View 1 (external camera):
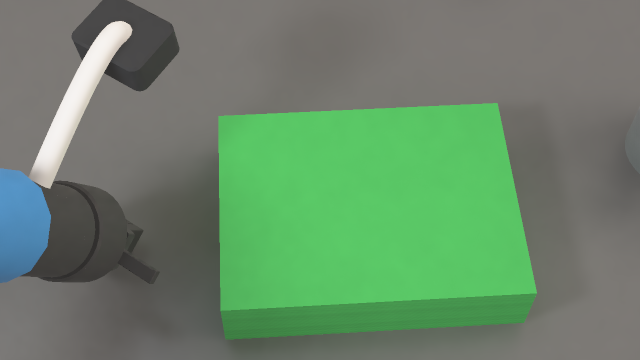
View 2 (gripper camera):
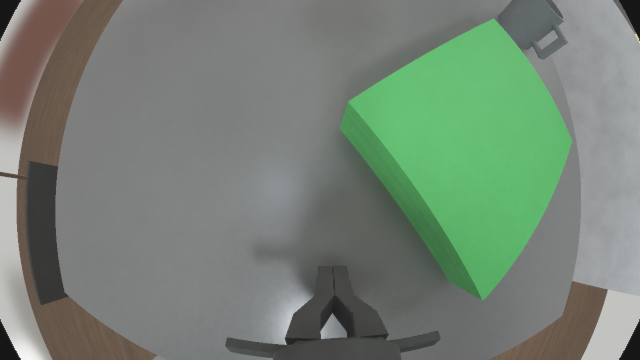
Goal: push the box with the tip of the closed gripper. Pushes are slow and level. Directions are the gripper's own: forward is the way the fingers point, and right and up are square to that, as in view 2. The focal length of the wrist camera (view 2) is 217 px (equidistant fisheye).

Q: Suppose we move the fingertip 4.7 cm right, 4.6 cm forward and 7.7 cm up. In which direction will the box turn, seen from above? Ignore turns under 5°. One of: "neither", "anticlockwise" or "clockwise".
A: clockwise
